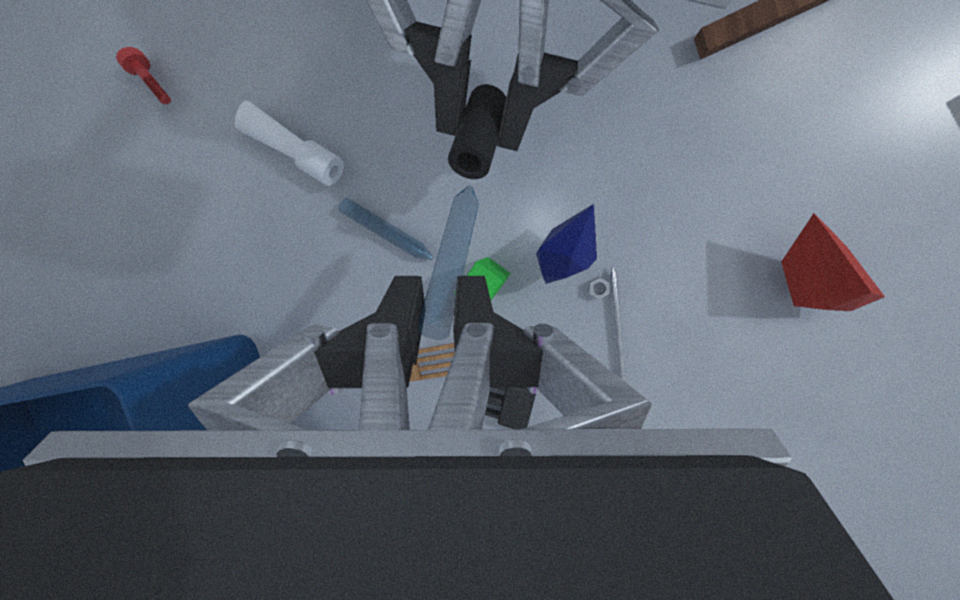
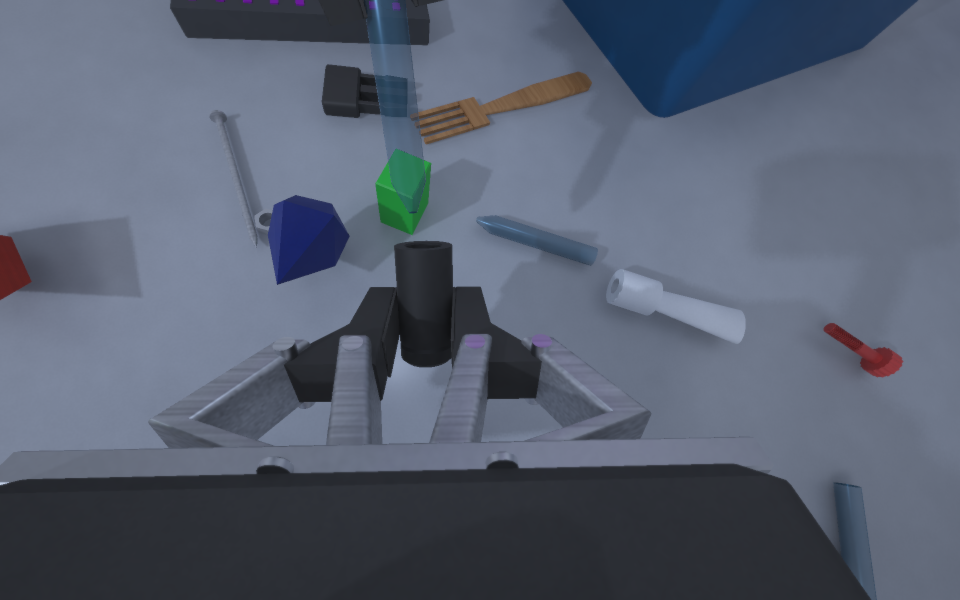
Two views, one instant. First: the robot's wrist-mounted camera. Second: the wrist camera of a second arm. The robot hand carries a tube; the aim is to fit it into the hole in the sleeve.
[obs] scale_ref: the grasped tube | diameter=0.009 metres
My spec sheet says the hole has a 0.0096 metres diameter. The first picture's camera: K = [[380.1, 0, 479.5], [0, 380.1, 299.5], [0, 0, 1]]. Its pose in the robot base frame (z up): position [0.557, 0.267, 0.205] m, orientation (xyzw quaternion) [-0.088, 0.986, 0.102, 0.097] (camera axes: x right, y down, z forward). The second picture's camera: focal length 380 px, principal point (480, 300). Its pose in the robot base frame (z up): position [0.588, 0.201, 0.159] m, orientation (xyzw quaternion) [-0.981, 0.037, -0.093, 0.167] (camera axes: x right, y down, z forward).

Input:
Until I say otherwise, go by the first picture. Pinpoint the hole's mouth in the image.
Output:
(468, 163)
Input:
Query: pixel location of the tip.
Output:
(469, 187)
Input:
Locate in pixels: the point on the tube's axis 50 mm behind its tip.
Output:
(440, 303)
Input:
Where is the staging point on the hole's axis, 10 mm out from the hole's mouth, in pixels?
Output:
(461, 184)
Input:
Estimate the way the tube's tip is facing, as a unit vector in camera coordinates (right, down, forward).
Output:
[0.15, -0.82, 0.55]
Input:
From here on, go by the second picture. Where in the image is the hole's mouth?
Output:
(423, 245)
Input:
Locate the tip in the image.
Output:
(413, 212)
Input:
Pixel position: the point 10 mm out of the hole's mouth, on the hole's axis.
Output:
(421, 207)
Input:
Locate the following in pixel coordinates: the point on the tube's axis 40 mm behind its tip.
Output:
(389, 34)
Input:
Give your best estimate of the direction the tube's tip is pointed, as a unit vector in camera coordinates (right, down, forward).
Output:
[0.05, 0.89, 0.46]
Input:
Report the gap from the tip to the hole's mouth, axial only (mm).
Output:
9 mm
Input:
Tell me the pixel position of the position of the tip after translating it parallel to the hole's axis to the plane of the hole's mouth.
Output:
(414, 243)
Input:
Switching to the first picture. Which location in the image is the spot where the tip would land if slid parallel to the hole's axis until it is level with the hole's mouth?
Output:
(475, 169)
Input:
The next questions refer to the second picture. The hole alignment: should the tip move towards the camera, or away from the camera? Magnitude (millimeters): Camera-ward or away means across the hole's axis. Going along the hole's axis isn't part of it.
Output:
Towards, 3 mm
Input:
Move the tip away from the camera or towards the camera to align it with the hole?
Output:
Towards
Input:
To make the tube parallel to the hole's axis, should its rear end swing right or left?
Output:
Right
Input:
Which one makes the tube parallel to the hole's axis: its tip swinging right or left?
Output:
Left
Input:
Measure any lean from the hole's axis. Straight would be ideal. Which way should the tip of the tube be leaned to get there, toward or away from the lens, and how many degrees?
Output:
Toward the lens, 9°
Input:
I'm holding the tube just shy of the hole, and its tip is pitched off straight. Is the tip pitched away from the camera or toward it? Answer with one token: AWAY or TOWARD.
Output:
AWAY
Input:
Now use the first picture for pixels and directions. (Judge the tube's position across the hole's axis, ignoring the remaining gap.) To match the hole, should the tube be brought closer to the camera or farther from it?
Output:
Closer
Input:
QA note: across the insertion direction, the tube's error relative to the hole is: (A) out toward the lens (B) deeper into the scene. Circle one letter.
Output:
B
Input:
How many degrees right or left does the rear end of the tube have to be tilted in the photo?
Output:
2° left.
